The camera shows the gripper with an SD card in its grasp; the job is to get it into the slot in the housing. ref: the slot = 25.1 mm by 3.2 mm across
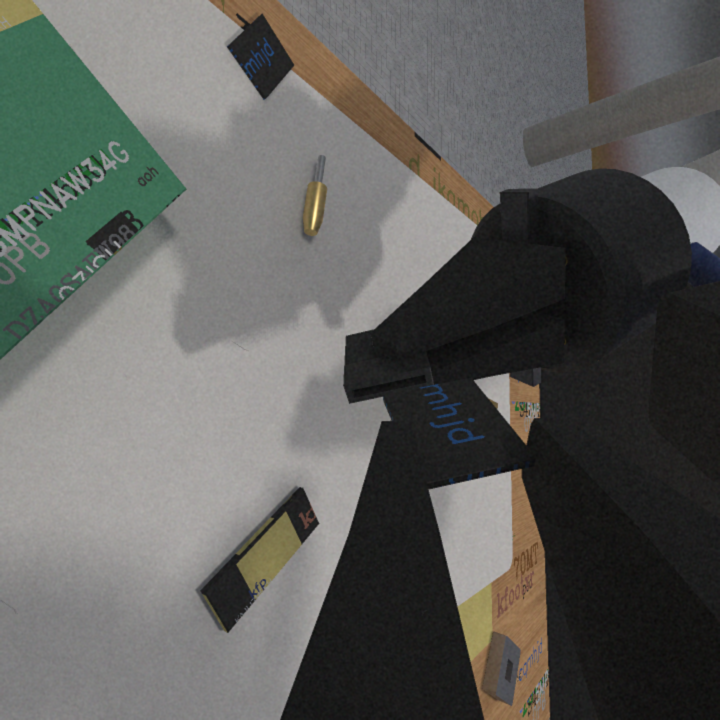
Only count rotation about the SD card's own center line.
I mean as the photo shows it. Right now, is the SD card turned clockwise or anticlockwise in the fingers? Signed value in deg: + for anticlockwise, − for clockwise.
4

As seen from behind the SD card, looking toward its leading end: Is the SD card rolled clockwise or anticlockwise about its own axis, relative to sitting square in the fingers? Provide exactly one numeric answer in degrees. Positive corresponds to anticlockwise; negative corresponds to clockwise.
4

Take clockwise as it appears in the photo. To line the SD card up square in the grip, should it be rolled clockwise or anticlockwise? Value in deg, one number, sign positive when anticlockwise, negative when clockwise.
-4

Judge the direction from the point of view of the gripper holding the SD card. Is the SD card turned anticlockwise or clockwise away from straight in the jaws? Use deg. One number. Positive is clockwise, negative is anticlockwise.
-4
